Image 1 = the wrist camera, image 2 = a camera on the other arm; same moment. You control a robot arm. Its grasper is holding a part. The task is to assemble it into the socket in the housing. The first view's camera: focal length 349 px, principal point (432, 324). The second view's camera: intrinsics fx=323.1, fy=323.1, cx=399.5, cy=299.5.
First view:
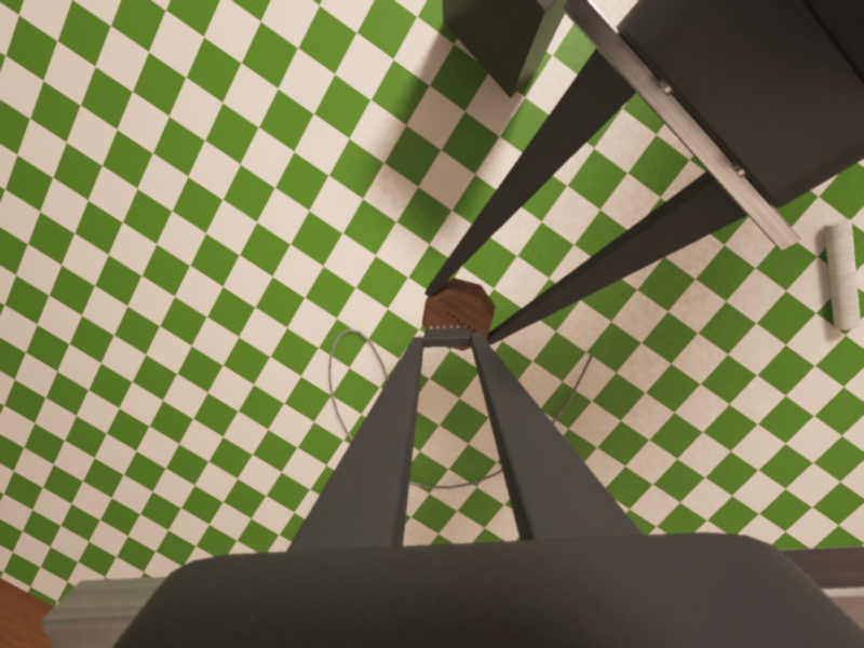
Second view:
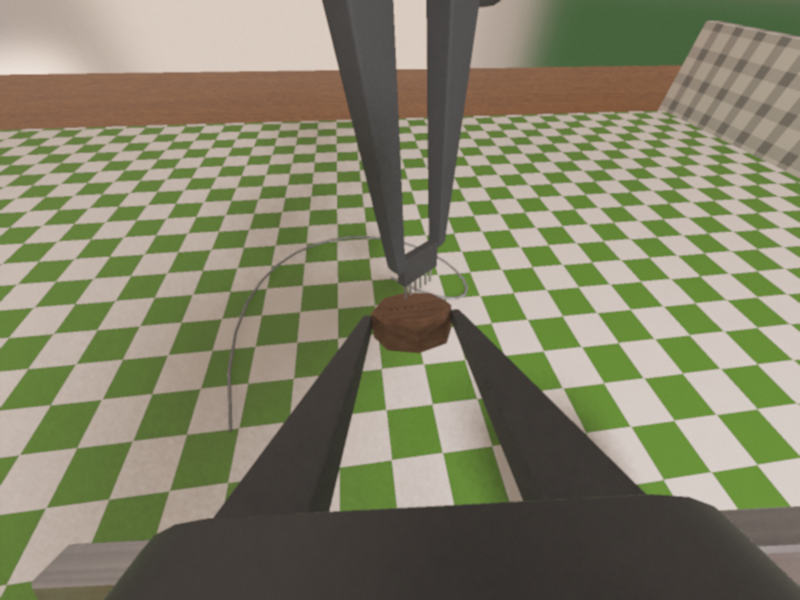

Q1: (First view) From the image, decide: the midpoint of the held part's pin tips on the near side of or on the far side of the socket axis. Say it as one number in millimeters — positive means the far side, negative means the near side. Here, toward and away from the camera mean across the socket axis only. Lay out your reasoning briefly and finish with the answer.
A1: The first view: leading end at (448, 326), socket at (460, 322)
The second view: leading end at (418, 289), socket at (408, 307)
Let g be the gap along the axis, d the offset away from the first view's camera, and s the offset to the right in the first view
s ≈ -5.6 mm
In the first view it looks 4.6 mm out along the axis: 0.57 g + 0.82 d + 0.02 s = 4.6
In the second view it looks 8.6 mm out along the axis: 0.91 g + 0.38 d - 0.15 s = 8.6
Solving: g = 8.6 mm, d = -0.3 mm
Answer: -0.3
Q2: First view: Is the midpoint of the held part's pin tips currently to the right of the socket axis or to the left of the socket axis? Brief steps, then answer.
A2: Leading end at (448, 326), socket at (460, 322)
Gap along the axis ≈ 8.6 mm
Pushed straight in, it lands at (451, 318)
Its miss has a component of 10.3 px left
Scale that way ≈ 1.83 px/mm
Offset = 10.3 / 1.83 = 5.6 mm
Answer: Left
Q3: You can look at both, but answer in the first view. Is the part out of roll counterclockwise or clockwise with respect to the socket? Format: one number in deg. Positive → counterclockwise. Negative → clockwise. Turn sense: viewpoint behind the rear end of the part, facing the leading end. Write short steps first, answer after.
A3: Across its leading end, its midline runs from (430, 327) to (465, 326)
Matched to the socket, that would run from (433, 317) to (462, 336)
So it's rolled about 38° counterclockwise
Answer: 38
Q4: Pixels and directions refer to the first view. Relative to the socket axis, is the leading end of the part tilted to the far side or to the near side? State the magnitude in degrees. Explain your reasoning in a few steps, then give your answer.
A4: If it were straight, the part would be seen about 37° from end-on
It's seen about 19° from end-on
Its rear end leans 37 - 19 = 18° to the near side, so its leading end points to the far side
Answer: 18° to the far side
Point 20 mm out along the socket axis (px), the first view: (453, 343)
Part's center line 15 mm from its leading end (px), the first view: (447, 336)
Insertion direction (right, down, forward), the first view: [0.26, -0.55, 0.80]
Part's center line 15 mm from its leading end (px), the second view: (418, 264)
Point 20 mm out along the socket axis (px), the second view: (405, 269)
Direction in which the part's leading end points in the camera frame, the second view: [0.04, 0.75, 0.67]
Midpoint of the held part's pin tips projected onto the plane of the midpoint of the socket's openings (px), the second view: (418, 305)
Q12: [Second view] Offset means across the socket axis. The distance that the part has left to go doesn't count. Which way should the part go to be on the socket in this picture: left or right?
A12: left
